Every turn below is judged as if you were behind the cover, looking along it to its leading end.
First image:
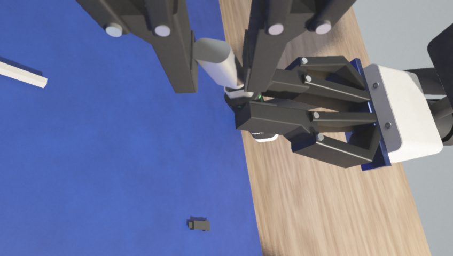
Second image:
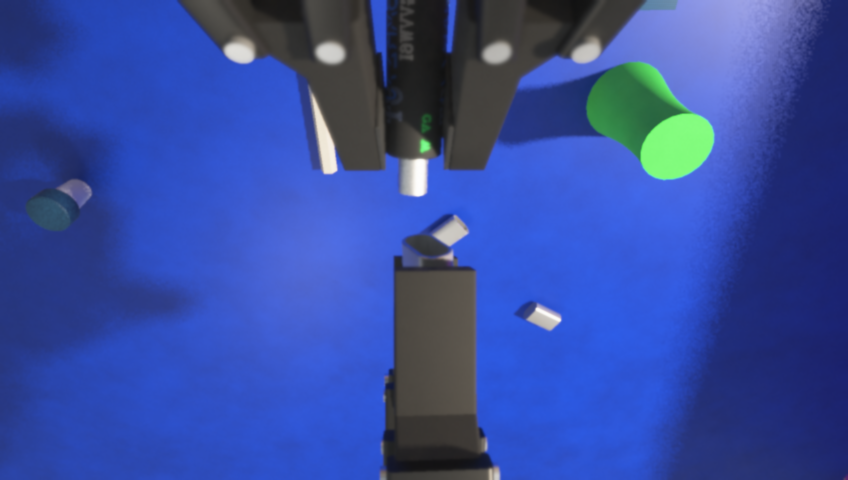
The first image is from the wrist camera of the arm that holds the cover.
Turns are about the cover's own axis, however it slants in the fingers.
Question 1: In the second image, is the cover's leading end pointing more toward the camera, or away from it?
toward

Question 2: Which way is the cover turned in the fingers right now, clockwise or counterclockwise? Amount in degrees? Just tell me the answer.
clockwise, 24°
